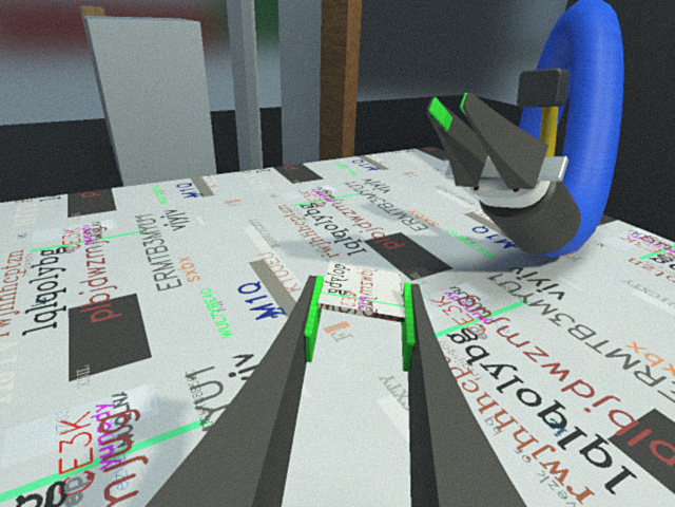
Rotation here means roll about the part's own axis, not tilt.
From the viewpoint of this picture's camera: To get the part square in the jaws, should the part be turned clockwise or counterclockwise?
counterclockwise
